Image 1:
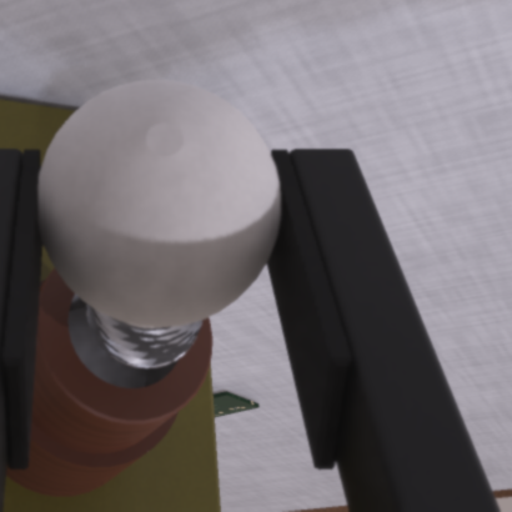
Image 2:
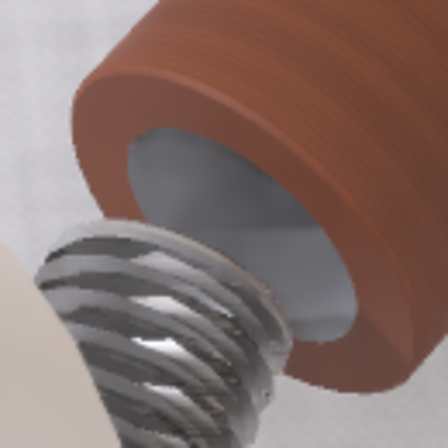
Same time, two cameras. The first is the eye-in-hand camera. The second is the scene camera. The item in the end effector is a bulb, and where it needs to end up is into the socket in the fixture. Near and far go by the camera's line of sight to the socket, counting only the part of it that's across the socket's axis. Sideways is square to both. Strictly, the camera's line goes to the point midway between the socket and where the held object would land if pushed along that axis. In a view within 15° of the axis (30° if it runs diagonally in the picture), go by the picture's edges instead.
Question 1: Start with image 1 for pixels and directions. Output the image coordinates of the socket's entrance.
(126, 326)
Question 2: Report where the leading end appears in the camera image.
(144, 313)
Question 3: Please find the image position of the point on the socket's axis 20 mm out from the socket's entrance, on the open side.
(172, 276)
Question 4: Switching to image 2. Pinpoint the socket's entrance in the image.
(240, 235)
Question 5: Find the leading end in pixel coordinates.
(172, 293)
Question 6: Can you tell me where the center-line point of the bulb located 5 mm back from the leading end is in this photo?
(143, 358)
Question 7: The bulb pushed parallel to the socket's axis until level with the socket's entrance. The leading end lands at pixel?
(230, 229)
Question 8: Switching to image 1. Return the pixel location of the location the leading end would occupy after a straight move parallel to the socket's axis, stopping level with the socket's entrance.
(131, 327)
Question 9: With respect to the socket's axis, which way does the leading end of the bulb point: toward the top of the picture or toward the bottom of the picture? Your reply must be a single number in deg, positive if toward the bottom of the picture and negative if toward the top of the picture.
+1
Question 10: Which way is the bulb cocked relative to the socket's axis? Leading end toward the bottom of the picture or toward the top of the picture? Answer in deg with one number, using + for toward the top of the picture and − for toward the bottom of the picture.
-1
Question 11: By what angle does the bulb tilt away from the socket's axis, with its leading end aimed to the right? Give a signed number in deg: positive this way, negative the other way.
+16
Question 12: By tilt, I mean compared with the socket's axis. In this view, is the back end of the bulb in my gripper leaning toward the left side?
Yes
